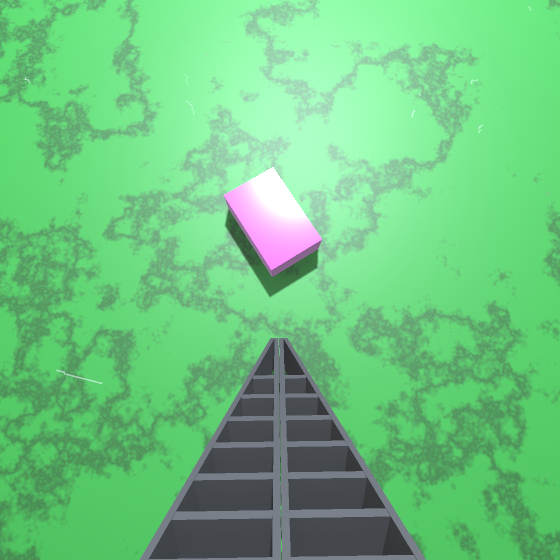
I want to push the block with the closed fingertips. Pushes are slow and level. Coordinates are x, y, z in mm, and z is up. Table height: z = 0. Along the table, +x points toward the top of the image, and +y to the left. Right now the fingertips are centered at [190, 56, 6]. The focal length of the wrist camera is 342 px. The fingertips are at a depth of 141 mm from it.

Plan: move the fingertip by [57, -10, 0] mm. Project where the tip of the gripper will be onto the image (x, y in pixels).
[302, 220]

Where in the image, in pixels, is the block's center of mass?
[272, 222]

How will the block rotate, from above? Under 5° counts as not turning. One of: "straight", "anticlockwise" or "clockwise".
anticlockwise
